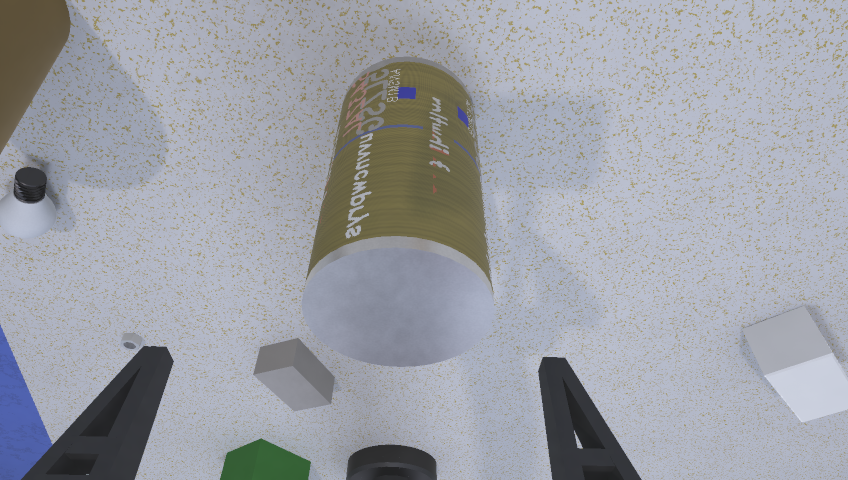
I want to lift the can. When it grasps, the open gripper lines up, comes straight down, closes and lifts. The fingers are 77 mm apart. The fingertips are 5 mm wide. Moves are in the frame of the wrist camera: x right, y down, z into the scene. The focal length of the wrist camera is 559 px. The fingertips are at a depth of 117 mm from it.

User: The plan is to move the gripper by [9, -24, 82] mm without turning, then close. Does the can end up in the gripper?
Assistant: Yes.

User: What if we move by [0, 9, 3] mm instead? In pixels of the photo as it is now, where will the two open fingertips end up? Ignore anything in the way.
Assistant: [177, 392] and [537, 401]

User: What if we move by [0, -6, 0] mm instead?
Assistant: [169, 323] and [539, 334]
